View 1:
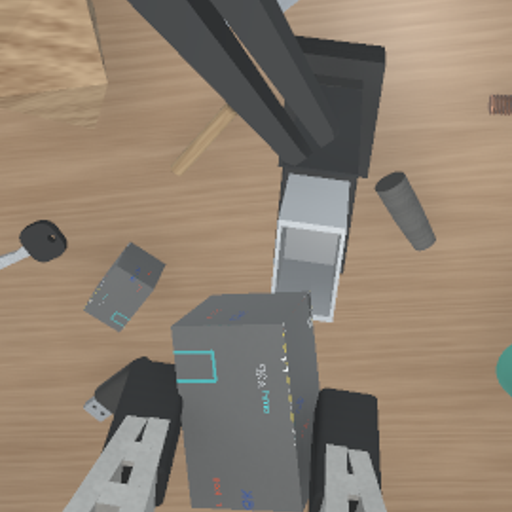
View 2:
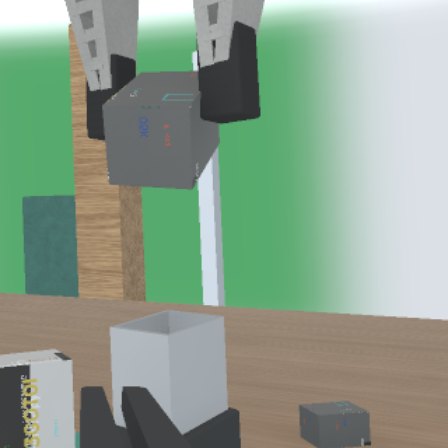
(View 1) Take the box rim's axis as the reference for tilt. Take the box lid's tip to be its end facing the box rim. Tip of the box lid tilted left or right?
Right
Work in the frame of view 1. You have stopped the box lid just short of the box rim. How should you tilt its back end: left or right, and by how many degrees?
Right, 11.2°
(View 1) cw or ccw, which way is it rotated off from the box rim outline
ccw
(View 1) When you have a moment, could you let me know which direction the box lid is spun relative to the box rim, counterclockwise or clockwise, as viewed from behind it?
Counterclockwise
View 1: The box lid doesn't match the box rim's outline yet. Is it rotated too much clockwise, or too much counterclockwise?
It's rotated too much counterclockwise.
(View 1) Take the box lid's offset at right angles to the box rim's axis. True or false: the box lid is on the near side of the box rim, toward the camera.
True
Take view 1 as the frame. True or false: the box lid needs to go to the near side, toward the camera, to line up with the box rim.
False
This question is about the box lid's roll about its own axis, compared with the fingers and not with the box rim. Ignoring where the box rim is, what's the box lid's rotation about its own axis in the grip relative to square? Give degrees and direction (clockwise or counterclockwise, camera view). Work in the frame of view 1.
15.3° counterclockwise
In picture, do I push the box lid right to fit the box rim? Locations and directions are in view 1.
Yes
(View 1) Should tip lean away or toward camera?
toward
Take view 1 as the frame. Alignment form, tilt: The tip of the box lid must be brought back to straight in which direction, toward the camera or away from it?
The tip must be brought back 18.9° toward the camera.
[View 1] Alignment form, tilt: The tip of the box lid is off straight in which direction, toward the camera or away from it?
The tip is off straight by 18.9° away from the camera.
